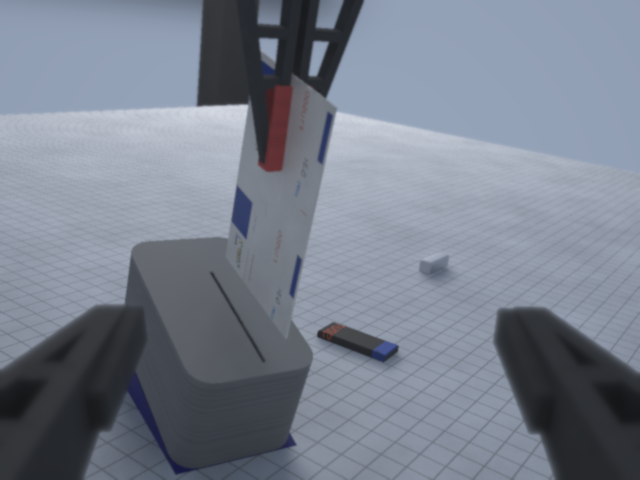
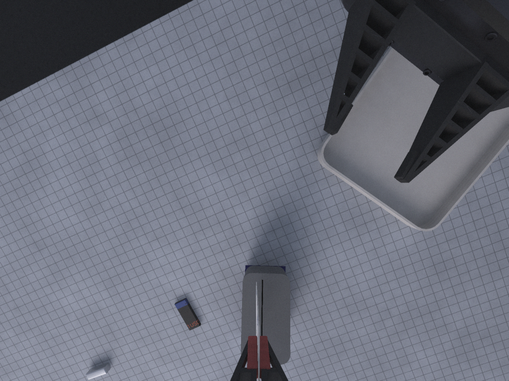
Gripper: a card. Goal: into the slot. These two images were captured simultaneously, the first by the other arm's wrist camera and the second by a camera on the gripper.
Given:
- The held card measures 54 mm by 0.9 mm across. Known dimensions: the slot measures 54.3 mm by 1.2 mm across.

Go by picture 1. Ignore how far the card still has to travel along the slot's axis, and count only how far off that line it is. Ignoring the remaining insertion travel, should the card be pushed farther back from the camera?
No.
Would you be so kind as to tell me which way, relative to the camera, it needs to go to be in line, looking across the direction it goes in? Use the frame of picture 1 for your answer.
Toward the camera
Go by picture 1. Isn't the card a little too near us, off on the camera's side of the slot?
No
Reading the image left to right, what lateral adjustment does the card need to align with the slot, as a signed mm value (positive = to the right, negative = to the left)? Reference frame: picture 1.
-5.1 mm
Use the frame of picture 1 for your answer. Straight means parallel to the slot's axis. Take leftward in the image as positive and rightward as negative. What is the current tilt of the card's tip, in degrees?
-3°
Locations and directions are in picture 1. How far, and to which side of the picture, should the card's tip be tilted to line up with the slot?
3° to the left
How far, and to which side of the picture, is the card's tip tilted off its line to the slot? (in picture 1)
3° to the right
